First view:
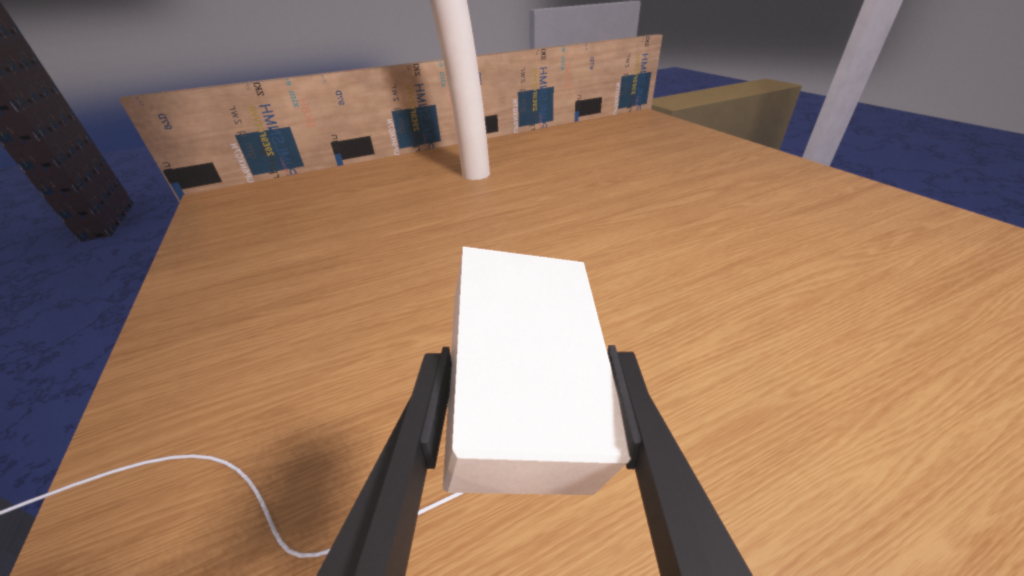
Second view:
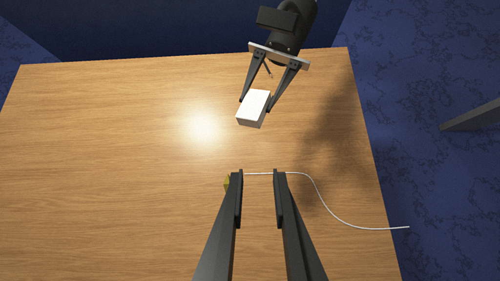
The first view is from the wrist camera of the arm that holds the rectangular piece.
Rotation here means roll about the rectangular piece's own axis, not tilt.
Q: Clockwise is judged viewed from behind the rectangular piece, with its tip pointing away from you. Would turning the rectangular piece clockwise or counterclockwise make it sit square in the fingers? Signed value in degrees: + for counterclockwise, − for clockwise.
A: 14

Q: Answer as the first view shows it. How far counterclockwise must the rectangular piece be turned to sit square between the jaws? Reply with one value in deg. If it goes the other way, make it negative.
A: 14
